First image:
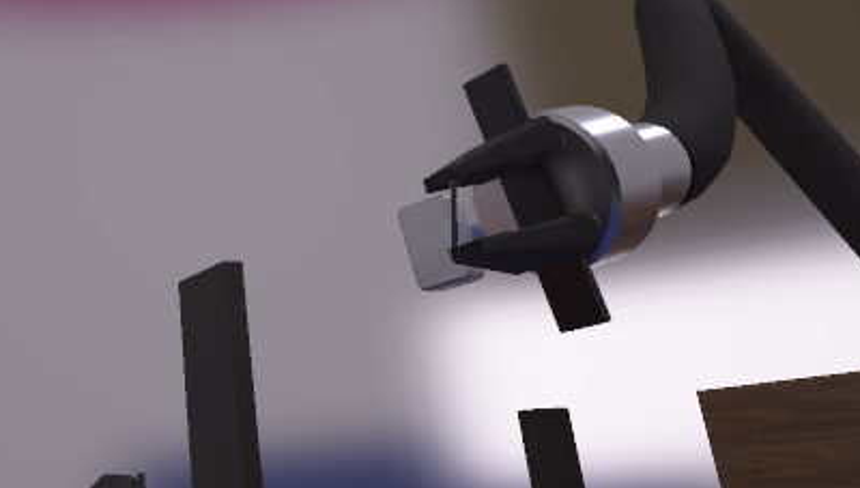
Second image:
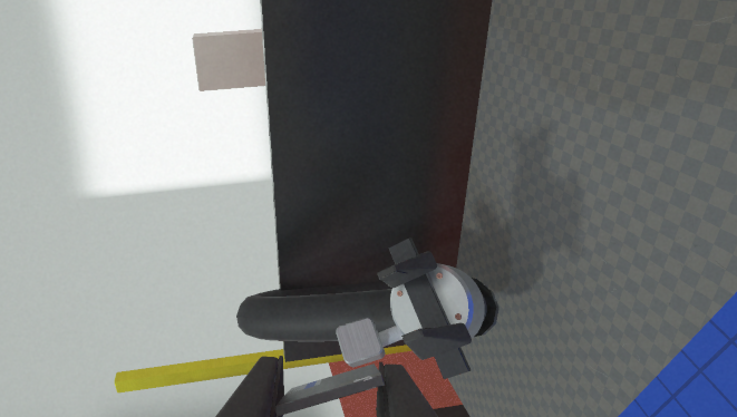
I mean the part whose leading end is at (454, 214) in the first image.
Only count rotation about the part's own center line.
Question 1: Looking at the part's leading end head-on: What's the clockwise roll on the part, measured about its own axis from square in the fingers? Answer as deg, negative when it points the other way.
19
